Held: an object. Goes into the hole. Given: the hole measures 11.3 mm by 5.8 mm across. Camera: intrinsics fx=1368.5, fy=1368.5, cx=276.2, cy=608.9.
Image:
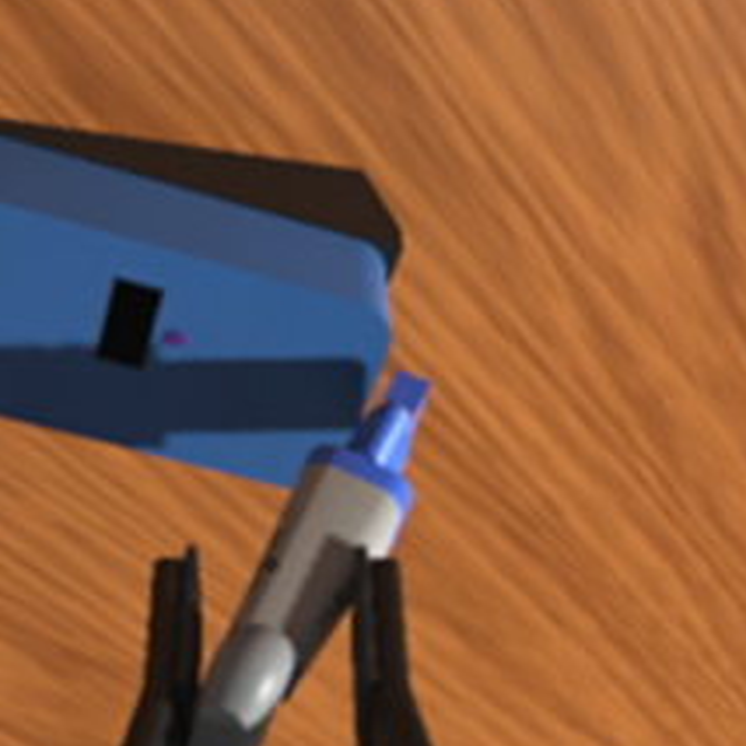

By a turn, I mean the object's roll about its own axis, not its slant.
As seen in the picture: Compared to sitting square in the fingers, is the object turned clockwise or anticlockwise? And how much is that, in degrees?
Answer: Clockwise, 14 degrees
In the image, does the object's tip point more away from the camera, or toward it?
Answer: Away
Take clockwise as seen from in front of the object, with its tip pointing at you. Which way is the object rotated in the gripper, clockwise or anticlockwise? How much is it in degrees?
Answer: Anticlockwise, 14 degrees
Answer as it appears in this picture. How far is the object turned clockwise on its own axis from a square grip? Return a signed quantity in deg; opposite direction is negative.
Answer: 14
